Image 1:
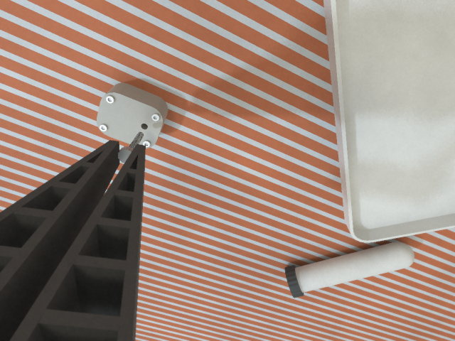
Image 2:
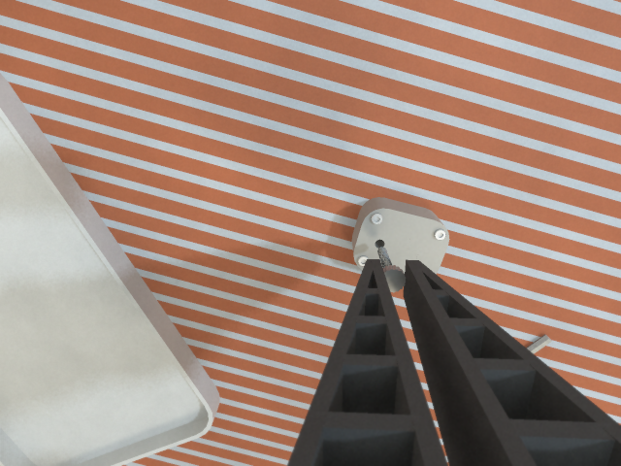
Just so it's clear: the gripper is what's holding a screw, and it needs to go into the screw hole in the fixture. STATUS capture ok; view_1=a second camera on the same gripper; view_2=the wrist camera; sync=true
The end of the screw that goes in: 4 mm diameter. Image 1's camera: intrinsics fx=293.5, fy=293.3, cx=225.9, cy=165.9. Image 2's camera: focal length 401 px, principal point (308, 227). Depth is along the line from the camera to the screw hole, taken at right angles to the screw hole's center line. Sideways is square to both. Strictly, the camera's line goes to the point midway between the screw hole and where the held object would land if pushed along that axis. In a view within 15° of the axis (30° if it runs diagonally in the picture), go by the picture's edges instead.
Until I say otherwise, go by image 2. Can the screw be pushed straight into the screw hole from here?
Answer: No. Shift the screw 0.7 mm farther from the camera. Then guide it straight in.
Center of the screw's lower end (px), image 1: (140, 134)
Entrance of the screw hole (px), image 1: (144, 126)
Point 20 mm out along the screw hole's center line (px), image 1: (136, 141)
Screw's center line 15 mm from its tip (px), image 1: (133, 145)
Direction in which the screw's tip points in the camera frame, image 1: [0.04, -0.53, 0.84]
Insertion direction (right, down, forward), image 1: [0.01, -0.55, 0.84]
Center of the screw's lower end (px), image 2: (382, 250)
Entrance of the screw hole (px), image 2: (379, 244)
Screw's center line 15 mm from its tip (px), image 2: (387, 266)
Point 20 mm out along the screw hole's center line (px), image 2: (385, 262)
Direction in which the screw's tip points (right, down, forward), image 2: [0.03, -0.34, 0.94]
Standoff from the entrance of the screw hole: 9.9 mm
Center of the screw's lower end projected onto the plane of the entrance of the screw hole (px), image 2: (379, 242)
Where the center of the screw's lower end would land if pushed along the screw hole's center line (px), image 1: (144, 127)
